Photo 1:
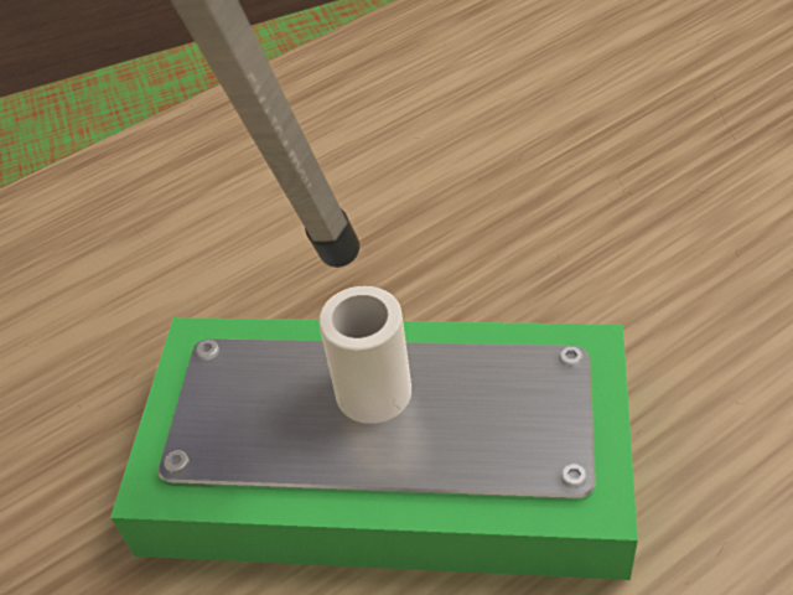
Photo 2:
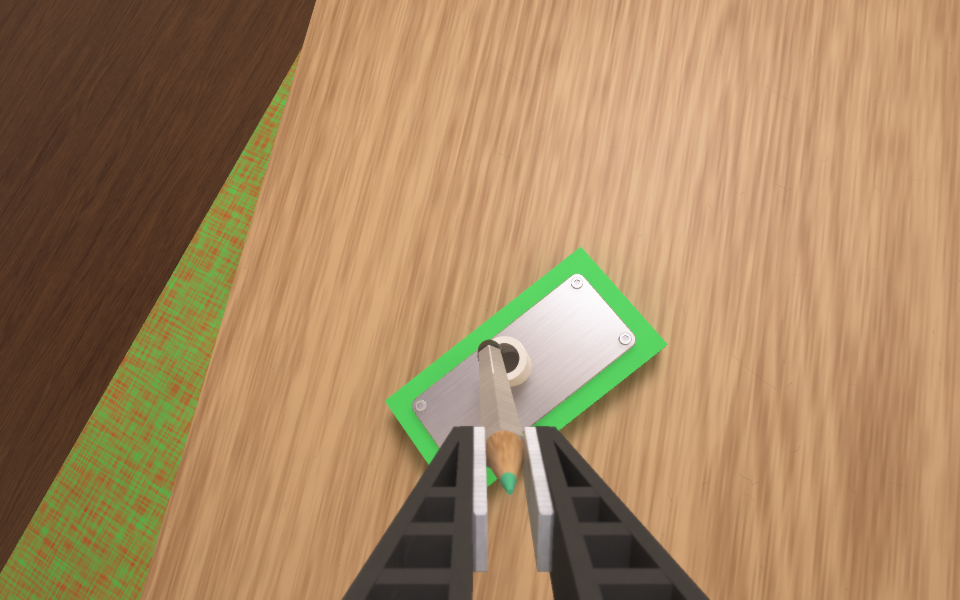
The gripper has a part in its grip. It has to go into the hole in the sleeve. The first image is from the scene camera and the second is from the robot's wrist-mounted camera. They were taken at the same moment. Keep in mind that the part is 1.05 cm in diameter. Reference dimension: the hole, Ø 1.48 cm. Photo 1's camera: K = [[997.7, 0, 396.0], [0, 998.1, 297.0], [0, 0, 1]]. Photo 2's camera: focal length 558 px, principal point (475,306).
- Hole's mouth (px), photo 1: (359,316)
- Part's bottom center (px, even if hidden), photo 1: (339,249)
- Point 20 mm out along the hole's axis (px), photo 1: (350,263)
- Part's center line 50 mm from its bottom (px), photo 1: (283,146)
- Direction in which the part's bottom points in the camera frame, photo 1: [0.17, 0.37, 0.91]
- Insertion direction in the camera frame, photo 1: [0.09, 0.66, 0.75]
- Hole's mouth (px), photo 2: (503,358)
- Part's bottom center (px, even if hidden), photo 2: (489,351)
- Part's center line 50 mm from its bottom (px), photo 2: (492,374)
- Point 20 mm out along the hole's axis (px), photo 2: (498,352)
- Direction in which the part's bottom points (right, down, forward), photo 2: [0.00, -0.09, 1.00]
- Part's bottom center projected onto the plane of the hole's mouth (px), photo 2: (495,357)
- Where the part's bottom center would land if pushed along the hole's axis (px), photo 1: (350,307)
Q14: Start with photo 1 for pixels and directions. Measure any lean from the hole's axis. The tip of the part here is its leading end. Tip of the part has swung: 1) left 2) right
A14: 2
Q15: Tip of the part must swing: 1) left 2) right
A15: 1
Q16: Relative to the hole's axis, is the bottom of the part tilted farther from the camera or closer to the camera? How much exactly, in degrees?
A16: Farther, 18 deg
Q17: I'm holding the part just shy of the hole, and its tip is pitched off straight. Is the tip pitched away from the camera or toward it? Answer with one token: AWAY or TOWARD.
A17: AWAY
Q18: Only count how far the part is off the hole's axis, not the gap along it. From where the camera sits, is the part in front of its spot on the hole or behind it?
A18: behind
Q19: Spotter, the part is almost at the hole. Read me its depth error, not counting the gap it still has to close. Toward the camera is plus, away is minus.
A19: -3 mm
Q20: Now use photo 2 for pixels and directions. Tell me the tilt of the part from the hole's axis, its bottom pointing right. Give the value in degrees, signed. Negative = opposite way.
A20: -9
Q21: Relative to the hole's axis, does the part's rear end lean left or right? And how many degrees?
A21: Right, 9 deg
